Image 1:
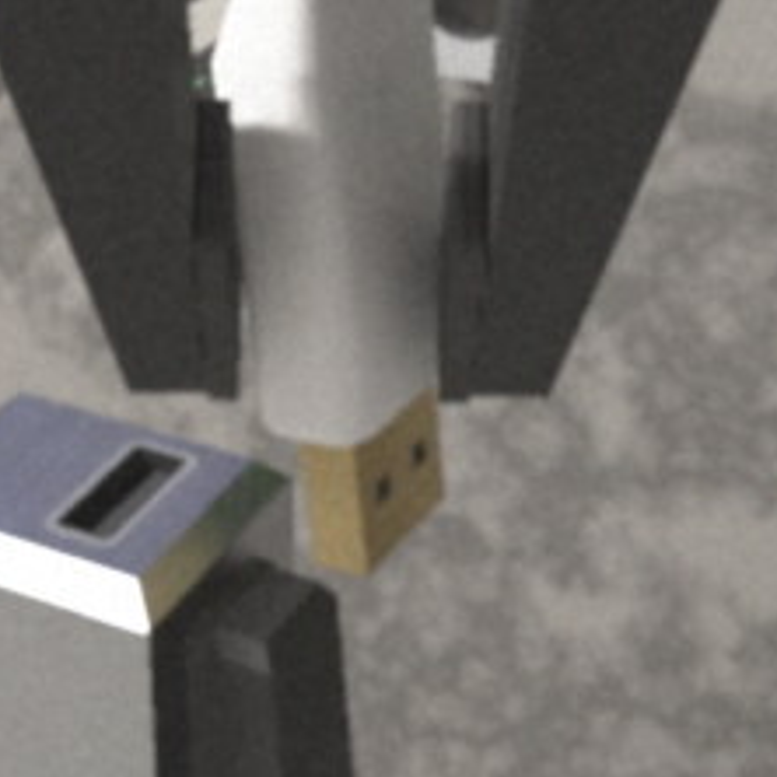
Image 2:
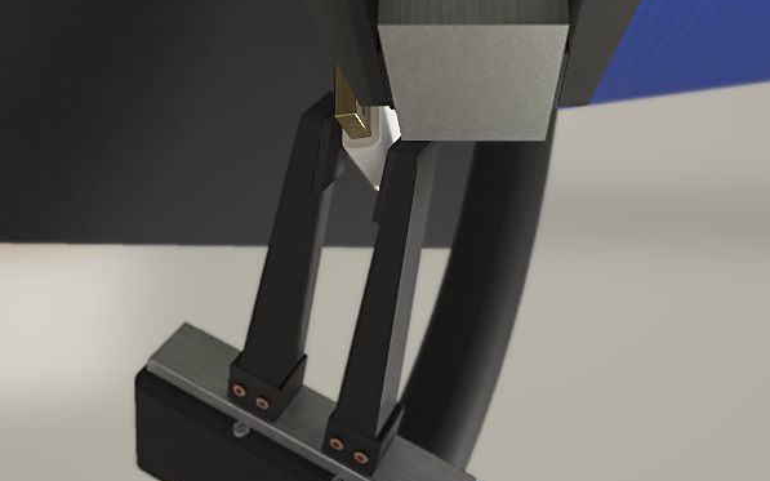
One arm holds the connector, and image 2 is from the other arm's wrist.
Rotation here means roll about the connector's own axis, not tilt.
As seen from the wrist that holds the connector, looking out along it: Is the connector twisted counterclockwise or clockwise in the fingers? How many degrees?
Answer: Clockwise, 31°

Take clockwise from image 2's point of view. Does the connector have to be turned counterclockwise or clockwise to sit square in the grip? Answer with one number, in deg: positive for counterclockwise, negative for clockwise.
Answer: -31

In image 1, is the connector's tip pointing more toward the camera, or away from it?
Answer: Away

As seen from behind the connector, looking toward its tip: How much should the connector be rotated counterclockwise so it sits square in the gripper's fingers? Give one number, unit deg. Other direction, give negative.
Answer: 31
